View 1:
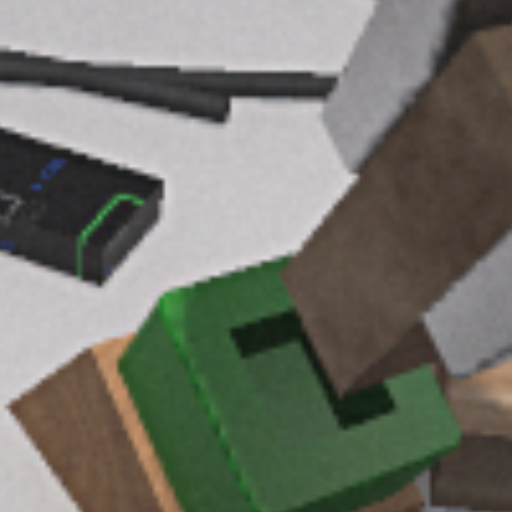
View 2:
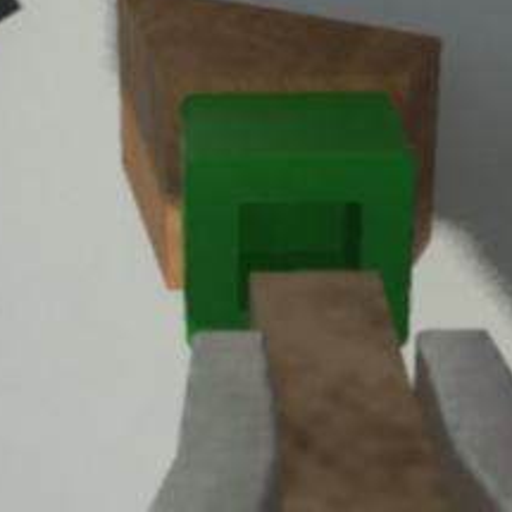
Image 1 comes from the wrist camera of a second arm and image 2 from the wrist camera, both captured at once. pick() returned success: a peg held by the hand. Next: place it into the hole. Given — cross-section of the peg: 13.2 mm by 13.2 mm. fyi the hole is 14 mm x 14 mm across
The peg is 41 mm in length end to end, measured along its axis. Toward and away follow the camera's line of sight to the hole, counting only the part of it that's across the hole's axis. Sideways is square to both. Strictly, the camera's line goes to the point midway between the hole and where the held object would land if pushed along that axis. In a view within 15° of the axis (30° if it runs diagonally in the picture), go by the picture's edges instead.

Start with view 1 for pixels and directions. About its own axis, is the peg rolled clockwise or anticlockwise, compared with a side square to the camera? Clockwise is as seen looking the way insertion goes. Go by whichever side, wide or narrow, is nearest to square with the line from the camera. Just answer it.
clockwise
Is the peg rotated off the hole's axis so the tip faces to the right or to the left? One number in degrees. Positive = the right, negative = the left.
0
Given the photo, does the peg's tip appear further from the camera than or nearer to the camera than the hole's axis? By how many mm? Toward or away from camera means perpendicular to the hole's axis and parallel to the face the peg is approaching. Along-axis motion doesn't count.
0.0 mm
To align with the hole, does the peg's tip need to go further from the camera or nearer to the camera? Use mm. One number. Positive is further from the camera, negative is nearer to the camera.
0.0
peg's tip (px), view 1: (365, 315)
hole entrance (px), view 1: (314, 370)
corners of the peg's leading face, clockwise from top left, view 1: (279, 273), (390, 239), (450, 356), (339, 396)
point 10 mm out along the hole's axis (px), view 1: (351, 331)
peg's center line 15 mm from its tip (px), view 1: (432, 245)
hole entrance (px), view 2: (299, 257)
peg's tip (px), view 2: (312, 327)
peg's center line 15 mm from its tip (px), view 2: (331, 418)
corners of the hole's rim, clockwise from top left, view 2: (237, 203), (362, 201), (358, 309), (237, 310)
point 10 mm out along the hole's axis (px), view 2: (309, 307)
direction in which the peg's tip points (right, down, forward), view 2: [0.03, -0.31, 0.95]
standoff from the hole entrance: 13.7 mm
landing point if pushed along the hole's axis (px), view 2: (298, 257)
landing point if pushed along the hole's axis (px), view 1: (313, 369)
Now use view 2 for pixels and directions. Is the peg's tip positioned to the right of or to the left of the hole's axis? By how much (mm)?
0.1 mm left
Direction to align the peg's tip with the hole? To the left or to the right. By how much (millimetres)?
0.1 mm right
